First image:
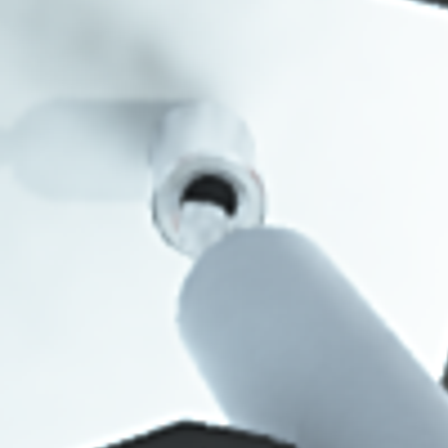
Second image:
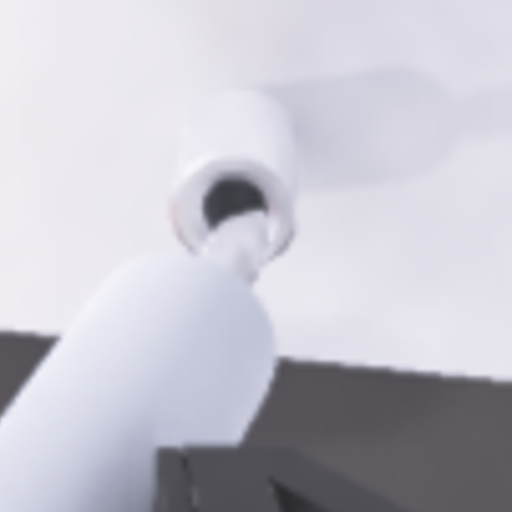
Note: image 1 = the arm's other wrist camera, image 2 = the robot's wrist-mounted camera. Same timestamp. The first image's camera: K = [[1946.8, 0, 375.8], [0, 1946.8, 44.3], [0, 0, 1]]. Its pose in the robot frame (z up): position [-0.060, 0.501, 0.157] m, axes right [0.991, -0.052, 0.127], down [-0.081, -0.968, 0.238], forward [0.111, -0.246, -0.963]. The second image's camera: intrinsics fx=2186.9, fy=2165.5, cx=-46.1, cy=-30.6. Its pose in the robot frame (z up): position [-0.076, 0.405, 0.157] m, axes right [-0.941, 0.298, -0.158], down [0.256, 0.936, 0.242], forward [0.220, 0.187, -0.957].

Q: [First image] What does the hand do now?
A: Tilt the held workpiece's tail end 11° to the left and 2° nearer to the camera, pivoting on its tip. Shift the held workpiece 2 mm to the right and 1 mm further from the camera. Then guide it straight in.
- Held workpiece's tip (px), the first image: (186, 204)
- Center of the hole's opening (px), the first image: (209, 206)
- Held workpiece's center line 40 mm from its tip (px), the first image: (351, 433)
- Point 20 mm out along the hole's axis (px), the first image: (223, 304)
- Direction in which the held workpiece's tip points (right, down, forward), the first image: [-0.32, -0.25, 0.91]
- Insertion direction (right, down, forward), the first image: [-0.13, -0.24, 0.96]
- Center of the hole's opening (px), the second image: (234, 212)
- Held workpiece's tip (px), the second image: (260, 213)
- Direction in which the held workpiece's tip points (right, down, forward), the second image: [0.35, -0.26, 0.90]
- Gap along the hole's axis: 0 mm
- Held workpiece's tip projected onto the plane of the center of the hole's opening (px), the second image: (261, 212)
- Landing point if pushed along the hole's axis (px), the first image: (186, 203)
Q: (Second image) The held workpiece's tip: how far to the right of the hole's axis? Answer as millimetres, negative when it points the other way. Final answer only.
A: +2
